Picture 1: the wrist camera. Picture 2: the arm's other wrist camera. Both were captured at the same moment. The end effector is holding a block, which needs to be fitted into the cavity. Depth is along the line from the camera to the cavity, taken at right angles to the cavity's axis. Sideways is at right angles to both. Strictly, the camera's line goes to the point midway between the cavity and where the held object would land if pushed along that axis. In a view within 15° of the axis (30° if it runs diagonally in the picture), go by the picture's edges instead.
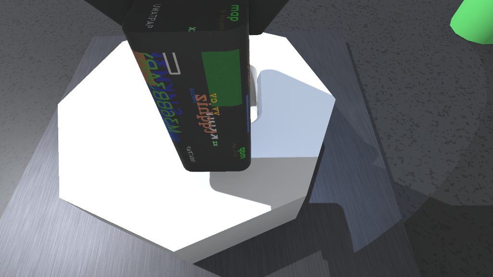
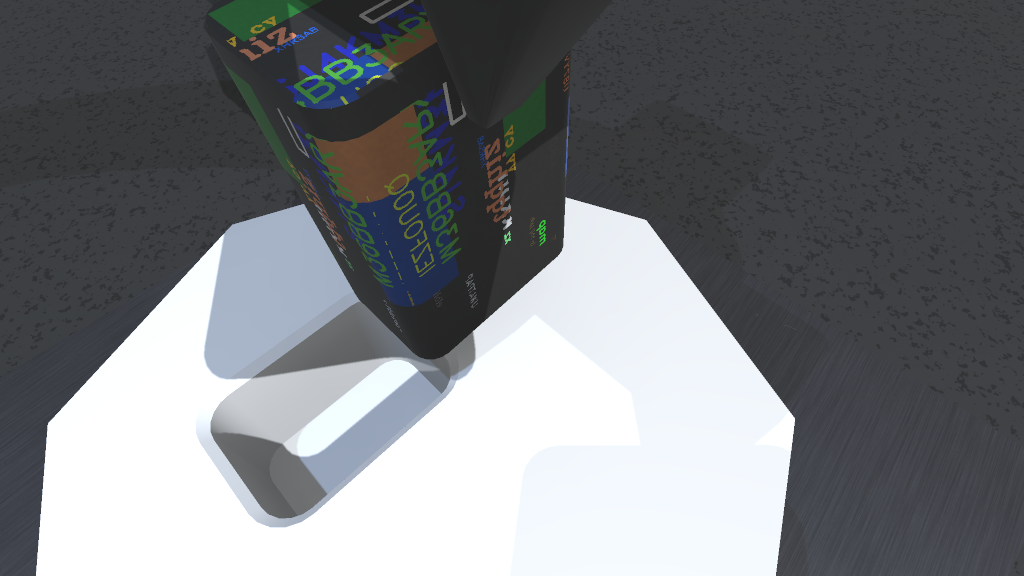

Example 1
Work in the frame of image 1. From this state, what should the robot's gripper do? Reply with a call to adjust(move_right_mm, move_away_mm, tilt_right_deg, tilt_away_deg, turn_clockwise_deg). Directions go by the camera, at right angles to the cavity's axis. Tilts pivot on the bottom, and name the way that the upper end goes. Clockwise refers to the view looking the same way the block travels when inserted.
adjust(7.9, 36.3, -1, -3, 0)
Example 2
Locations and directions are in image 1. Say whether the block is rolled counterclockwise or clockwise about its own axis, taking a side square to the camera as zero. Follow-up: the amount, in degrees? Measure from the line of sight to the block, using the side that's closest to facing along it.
Clockwise, 12°
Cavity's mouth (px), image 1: (228,89)
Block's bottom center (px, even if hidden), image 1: (219,131)
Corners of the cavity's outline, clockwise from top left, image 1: (203,62), (256,61), (258,121), (195,122)
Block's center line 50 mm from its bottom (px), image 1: (200,29)
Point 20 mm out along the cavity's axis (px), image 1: (225,61)
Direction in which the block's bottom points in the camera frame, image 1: [0.03, 0.58, 0.81]
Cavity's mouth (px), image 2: (331,391)
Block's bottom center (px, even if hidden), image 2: (460,265)
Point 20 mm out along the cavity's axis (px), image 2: (299,346)
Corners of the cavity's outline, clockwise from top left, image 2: (193,413), (372,284), (463,370), (276,533)
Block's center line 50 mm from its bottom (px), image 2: (413,65)
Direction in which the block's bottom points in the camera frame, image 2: [0.06, 0.53, 0.85]
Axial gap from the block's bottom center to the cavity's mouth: 11 mm
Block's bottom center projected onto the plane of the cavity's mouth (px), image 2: (465,294)
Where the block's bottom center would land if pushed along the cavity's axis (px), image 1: (222,144)
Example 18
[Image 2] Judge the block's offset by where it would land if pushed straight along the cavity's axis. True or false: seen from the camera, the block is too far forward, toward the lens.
False
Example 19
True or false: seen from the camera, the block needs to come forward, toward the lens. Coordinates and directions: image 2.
True
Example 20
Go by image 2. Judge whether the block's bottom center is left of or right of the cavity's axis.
Right
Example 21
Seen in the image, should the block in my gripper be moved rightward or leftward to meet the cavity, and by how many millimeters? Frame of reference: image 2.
Leftward, 35 mm
